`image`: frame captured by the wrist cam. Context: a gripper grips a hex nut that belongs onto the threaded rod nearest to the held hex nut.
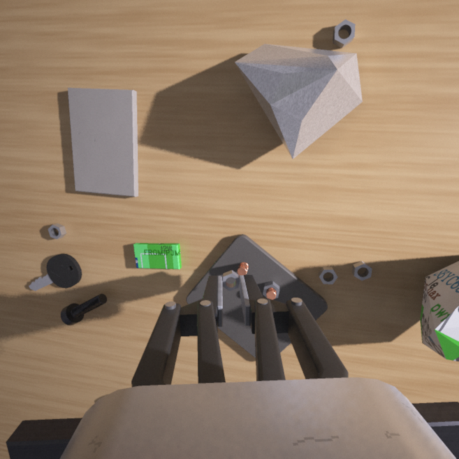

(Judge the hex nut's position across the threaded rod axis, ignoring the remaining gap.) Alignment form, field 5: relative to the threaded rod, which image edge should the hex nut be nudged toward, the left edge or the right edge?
Right edge
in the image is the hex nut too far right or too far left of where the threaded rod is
too far left
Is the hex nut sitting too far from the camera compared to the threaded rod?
Yes
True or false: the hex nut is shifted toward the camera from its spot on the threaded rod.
False
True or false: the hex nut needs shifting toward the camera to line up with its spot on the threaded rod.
True
